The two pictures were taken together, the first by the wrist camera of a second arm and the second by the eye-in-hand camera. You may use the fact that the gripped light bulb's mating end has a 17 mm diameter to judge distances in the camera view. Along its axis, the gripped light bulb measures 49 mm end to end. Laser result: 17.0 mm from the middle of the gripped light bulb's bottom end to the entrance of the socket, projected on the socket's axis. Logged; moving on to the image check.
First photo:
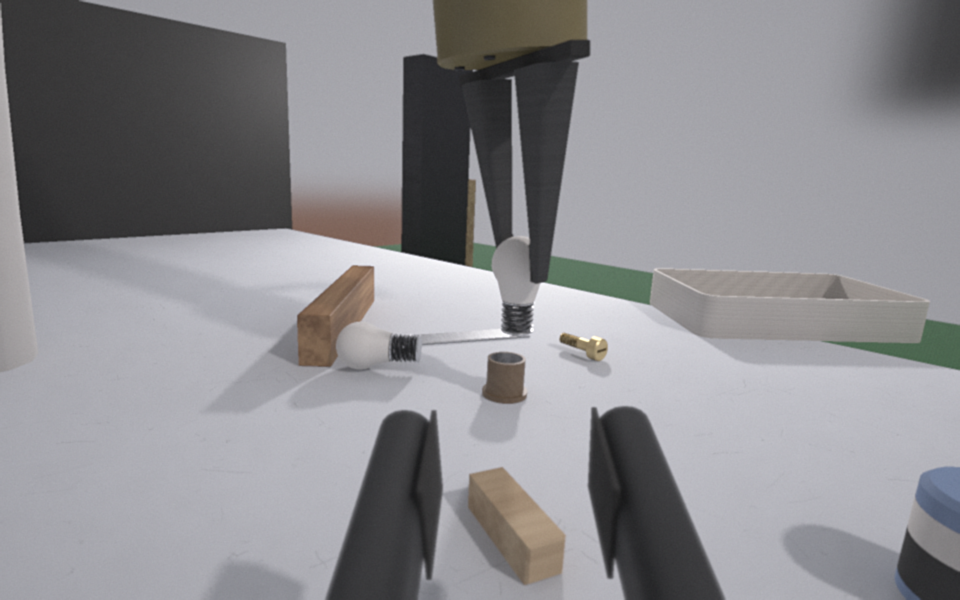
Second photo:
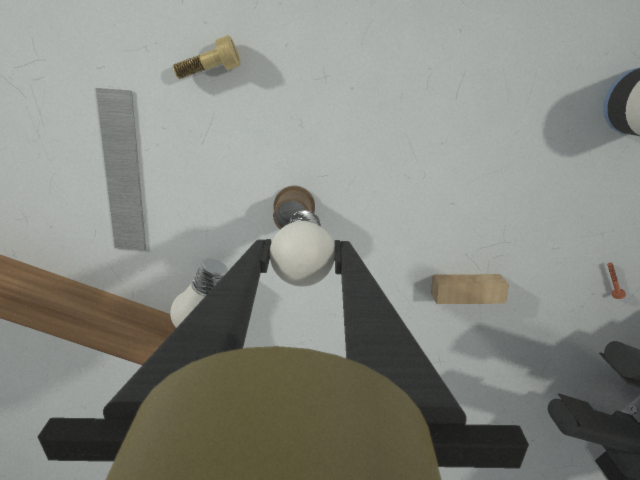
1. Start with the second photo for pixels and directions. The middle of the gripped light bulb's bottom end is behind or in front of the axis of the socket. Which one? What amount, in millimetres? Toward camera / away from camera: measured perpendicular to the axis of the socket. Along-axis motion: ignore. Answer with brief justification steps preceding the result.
The second photo: leading end at x=304, y=225, socket at x=291, y=216
The first photo: leading end at x=516, y=331, socket at x=506, y=357
Let g be the gap along the axis, d the offset away from the second photo's camera, and s the offset to the right in the second photo
s ≈ 7.6 mm
In the second photo it looks 2.8 mm out along the axis: 0.31 g + 0.95 d - 0.05 s = 2.8
In the first photo it looks 13.8 mm out along the axis: 0.94 g - 0.09 d - 0.32 s = 13.8
Solving: g = 17.1 mm, d = -2.2 mm
So: In front, 2.2 mm
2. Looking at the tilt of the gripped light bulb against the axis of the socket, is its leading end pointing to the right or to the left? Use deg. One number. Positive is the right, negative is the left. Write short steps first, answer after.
Leading end at x=304, y=225
30 mm back along its center line: x=302, y=249
If it were straight, that would be at x=301, y=247
The difference has a component of 1.8 px to the right
At about 2.28 px/mm, that's 1.8 / 2.28 = 0.8 mm
Its rear end leans asin(0.8 / 30) = 2° that way, so its leading end points to the left
So: -2
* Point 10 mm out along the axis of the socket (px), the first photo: x=507, y=339
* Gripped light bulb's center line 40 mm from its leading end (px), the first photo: x=520, y=254
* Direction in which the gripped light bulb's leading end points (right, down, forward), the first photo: [-0.03, 0.96, 0.26]
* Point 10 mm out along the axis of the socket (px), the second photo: x=290, y=222
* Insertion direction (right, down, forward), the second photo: [0.02, -0.36, 0.93]
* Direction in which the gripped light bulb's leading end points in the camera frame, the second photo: [-0.01, -0.38, 0.93]
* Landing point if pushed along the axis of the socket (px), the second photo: x=306, y=215
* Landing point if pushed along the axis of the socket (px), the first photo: x=514, y=362
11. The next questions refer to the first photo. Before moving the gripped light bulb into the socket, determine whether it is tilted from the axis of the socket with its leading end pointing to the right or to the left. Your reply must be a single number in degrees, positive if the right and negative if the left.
1
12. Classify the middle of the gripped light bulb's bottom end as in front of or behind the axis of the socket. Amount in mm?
In front, 6.6 mm
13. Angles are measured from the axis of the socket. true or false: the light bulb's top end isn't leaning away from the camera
true
